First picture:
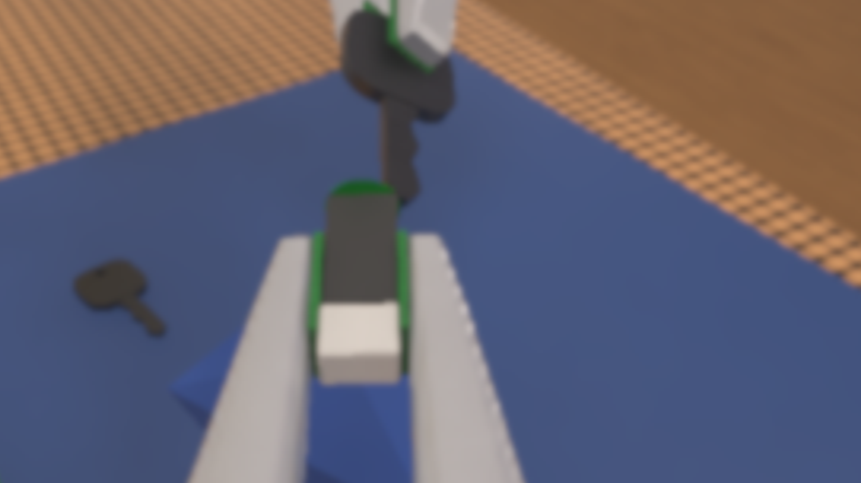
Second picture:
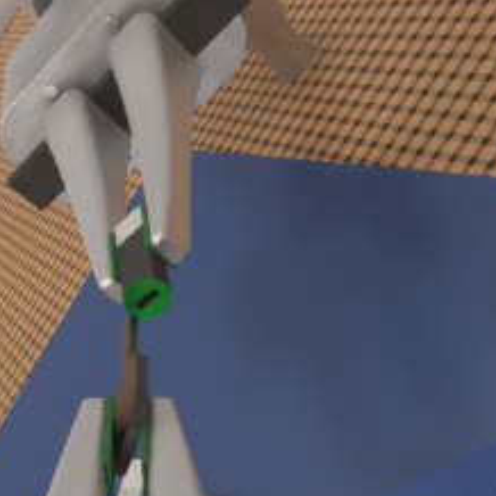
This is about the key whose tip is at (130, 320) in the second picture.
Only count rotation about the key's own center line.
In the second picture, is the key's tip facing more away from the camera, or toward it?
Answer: Away
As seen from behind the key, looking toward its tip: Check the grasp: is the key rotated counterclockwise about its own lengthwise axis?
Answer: No
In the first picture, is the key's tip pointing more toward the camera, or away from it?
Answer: Toward
